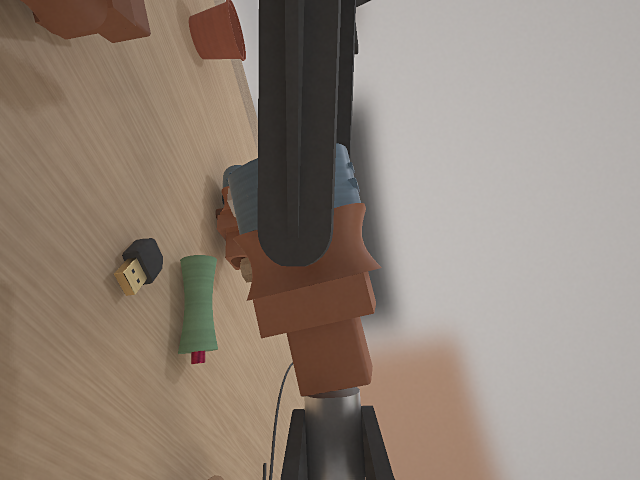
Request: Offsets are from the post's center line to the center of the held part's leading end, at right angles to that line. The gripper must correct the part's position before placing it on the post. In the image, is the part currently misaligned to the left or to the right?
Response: To the right
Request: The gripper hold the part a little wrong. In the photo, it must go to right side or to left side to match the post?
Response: Left side
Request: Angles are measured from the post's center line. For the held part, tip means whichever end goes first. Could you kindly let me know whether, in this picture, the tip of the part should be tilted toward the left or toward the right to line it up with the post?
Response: The tip should be tilted toward the left.
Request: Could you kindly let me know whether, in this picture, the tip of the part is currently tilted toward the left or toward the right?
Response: The tip is tilted toward the right.
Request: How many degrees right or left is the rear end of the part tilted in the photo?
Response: 11° left.
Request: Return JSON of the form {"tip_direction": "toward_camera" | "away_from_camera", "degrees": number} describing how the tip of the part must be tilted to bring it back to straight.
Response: {"tip_direction": "toward_camera", "degrees": 2}
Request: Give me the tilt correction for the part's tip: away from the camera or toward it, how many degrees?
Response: Toward the camera, 2°
